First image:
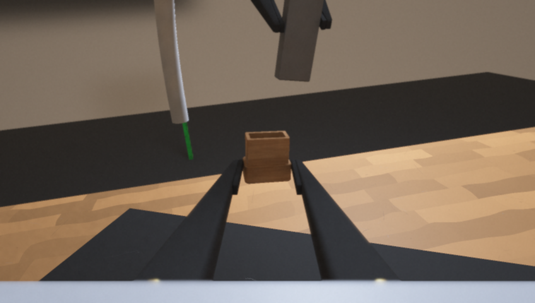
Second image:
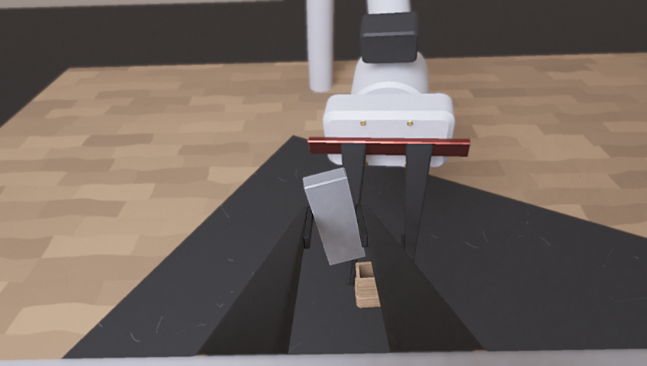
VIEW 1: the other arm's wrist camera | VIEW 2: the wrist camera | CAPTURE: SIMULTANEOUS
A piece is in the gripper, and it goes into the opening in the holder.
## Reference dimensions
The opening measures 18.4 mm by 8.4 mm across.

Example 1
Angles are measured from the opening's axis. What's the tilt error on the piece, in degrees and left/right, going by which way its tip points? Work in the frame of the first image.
6° left
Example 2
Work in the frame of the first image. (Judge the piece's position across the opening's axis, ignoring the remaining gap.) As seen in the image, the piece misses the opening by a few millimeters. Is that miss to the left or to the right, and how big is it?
To the right, 12.1 mm
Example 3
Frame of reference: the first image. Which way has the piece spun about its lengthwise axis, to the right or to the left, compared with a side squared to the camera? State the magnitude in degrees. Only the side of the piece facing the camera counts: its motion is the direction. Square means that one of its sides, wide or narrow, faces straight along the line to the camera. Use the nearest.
Right, 23°
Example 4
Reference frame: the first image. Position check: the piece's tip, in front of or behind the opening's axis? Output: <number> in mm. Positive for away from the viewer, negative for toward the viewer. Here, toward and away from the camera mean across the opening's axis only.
12.3
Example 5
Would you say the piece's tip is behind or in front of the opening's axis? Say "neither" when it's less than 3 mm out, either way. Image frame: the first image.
Behind
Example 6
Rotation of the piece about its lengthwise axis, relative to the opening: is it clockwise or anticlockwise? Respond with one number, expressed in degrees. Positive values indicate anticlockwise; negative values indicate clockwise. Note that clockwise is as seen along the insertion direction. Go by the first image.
8
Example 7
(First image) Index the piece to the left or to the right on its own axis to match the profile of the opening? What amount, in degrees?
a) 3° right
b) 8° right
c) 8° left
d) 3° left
c
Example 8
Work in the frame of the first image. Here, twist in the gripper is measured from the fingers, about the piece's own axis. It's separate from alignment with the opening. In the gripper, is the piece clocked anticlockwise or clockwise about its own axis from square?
Anticlockwise
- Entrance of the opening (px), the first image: (267, 135)
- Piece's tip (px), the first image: (291, 79)
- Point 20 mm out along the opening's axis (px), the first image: (267, 96)
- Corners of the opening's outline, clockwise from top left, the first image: (248, 133), (282, 131), (286, 137), (250, 138)
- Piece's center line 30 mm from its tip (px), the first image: (301, 17)
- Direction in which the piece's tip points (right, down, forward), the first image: [-0.12, 0.91, 0.39]
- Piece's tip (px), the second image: (346, 255)
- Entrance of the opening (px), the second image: (376, 270)
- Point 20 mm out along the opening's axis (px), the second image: (375, 246)
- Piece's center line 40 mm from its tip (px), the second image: (329, 193)
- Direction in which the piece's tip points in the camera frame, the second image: [0.22, 0.76, 0.61]
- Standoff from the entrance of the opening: 26.7 mm
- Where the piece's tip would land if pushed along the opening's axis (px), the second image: (350, 287)
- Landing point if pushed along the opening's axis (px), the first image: (289, 128)
